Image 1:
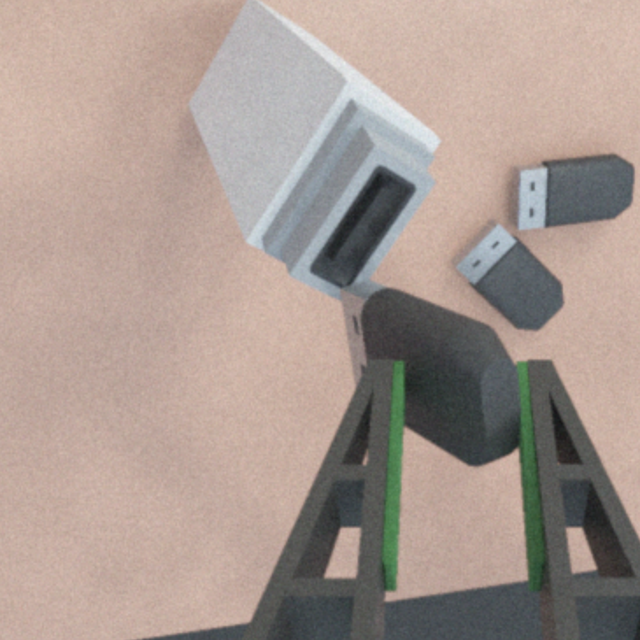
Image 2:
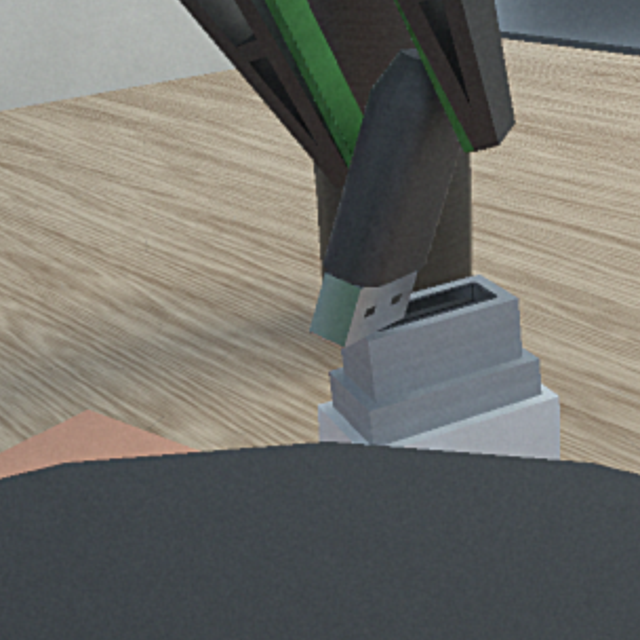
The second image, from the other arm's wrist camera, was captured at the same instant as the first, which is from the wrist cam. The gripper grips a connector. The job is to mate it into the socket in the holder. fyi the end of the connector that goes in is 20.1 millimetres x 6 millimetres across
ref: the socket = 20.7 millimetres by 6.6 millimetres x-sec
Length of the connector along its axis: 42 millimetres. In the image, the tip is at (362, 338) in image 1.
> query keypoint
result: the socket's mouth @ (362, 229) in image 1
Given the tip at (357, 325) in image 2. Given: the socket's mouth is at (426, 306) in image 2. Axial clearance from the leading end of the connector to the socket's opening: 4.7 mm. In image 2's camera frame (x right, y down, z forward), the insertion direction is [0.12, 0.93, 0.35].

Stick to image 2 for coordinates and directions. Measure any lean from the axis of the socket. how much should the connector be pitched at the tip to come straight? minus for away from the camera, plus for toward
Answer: -2°

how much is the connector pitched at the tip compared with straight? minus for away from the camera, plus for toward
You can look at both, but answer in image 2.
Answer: +2°

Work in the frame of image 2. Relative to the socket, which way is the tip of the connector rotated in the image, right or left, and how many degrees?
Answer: Left, 21 degrees

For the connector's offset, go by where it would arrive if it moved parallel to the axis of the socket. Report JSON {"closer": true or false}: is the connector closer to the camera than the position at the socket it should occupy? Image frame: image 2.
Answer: {"closer": true}

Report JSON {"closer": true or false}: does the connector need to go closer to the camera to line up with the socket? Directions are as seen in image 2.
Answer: {"closer": false}

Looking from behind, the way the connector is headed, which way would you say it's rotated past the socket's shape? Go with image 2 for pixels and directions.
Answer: Counterclockwise.

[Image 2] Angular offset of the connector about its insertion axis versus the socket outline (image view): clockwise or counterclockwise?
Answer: counterclockwise
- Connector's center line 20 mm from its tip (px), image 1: (421, 367)
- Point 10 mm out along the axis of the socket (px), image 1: (374, 254)
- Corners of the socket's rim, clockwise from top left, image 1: (380, 169), (411, 188), (345, 285), (313, 269)
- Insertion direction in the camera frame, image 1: [-0.28, -0.51, 0.81]
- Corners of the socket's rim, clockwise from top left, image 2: (361, 315), (472, 284), (492, 296), (378, 329)
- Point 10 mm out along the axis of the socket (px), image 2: (421, 249)
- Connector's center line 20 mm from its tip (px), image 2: (393, 201)
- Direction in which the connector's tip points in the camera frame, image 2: [-0.25, 0.92, 0.32]
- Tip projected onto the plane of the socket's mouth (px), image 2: (361, 353)
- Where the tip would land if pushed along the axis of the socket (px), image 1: (357, 325)

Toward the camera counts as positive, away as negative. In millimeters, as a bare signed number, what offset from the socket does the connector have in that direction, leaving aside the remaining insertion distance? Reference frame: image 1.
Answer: -17.1
